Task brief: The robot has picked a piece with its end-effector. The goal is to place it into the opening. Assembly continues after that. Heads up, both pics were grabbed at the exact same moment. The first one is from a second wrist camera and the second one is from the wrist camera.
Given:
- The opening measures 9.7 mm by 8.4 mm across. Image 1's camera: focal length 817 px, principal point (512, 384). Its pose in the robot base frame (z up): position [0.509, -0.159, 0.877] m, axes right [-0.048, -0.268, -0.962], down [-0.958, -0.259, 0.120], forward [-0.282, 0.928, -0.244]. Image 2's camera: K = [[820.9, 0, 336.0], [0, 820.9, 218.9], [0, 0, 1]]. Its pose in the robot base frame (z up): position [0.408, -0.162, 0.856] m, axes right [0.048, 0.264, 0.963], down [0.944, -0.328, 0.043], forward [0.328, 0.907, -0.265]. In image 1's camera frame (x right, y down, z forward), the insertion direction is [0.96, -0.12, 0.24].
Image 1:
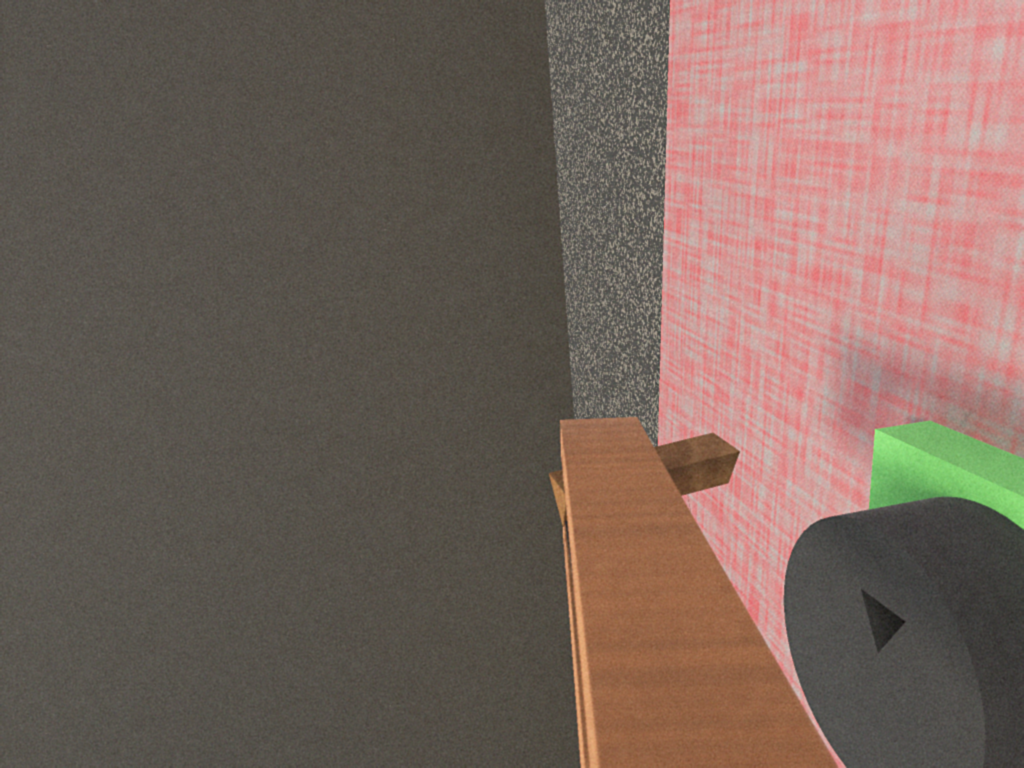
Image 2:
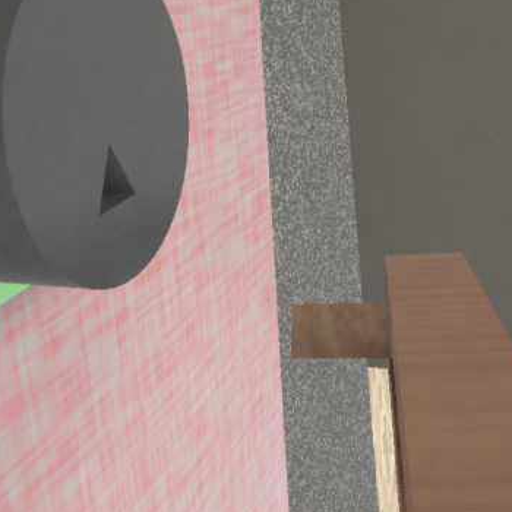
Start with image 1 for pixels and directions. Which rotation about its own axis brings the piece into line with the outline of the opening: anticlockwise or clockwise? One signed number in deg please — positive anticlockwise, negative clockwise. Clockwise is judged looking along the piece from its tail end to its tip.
1.4
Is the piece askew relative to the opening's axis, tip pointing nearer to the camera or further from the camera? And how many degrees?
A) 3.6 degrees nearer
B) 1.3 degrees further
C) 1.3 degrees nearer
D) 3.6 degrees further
A
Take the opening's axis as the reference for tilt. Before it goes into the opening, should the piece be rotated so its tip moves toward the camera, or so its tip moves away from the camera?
It should be rotated so its tip moves away from the camera.
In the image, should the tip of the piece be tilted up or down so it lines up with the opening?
down
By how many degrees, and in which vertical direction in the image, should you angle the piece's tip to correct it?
4.5° down
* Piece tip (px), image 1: (727, 455)
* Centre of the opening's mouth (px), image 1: (880, 620)
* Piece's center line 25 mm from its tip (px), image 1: (565, 496)
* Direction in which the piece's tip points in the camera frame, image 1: [0.96, -0.21, 0.20]
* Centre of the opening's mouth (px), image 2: (115, 184)
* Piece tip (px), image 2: (296, 332)
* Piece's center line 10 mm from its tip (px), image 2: (362, 331)
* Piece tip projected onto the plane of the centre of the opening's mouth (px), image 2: (173, 322)
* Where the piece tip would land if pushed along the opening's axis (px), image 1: (845, 436)
